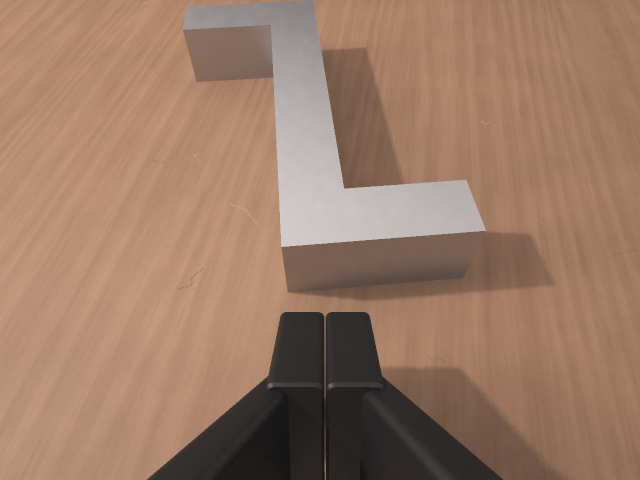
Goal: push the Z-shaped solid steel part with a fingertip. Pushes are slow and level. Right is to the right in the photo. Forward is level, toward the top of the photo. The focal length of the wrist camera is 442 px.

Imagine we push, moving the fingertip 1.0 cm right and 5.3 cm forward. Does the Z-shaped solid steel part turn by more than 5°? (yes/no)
yes
